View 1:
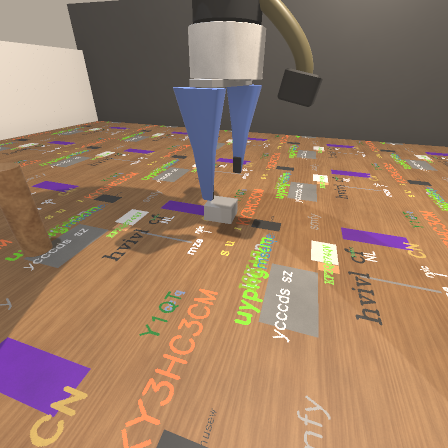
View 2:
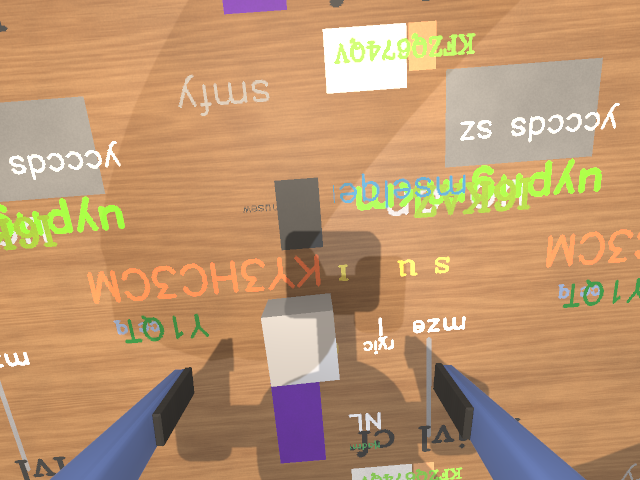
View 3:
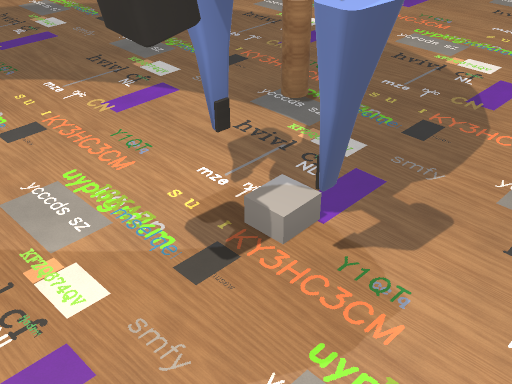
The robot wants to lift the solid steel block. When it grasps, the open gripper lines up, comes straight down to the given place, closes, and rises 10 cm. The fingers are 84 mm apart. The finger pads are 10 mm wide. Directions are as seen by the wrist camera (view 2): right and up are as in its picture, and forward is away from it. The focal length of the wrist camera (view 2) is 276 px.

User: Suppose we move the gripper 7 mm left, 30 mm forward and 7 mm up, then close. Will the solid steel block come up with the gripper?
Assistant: Yes.

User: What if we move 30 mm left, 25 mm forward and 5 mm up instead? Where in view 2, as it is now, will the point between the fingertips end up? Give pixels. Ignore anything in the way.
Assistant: [248, 338]

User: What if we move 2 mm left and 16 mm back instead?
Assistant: [306, 404]

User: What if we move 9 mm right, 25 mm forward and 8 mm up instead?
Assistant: [336, 332]

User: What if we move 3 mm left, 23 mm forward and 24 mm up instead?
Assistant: [309, 295]

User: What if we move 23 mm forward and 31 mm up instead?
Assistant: [315, 278]

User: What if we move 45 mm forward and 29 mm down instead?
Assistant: [316, 391]

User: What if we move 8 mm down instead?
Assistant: [314, 399]
